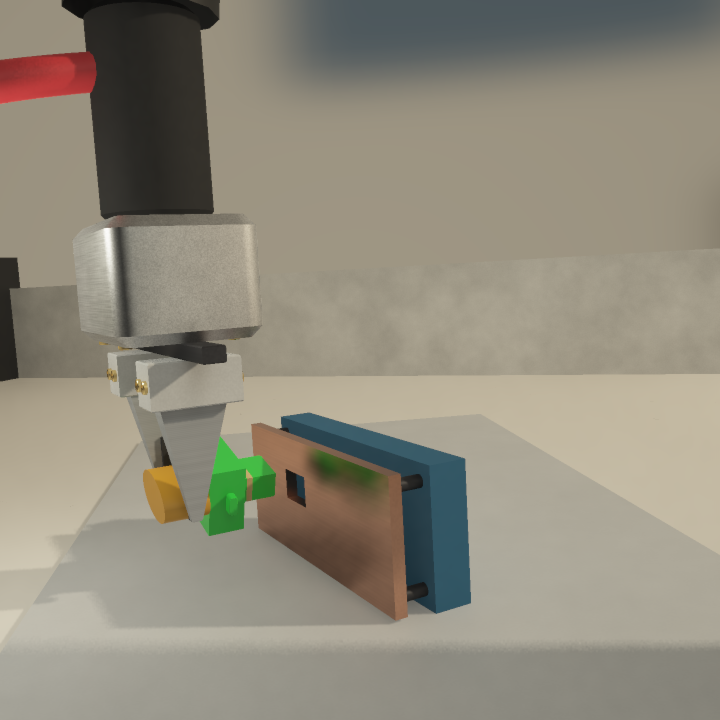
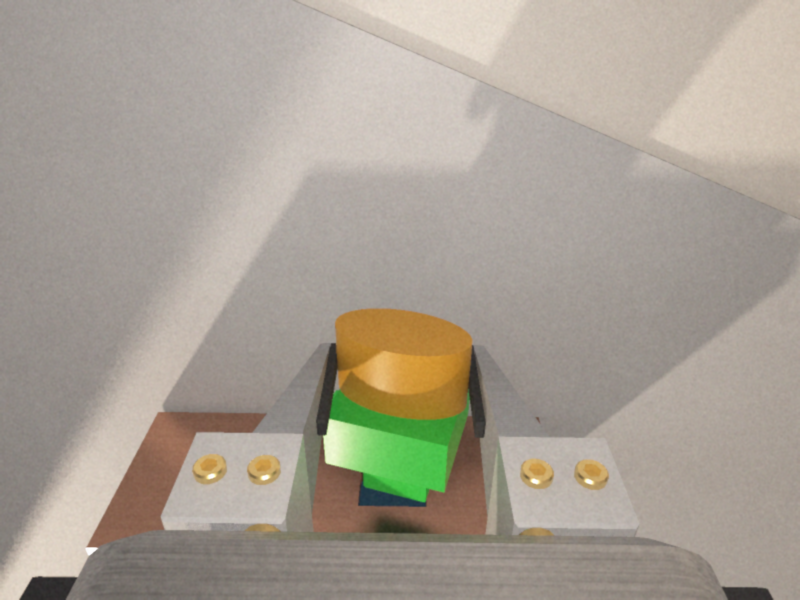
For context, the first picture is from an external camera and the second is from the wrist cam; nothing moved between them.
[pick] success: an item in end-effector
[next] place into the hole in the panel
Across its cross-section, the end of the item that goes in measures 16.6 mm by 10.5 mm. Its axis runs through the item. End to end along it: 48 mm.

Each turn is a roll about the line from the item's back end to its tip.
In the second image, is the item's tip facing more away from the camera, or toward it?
Away

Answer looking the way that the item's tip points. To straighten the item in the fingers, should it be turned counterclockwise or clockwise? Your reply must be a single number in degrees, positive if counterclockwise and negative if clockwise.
+16.6
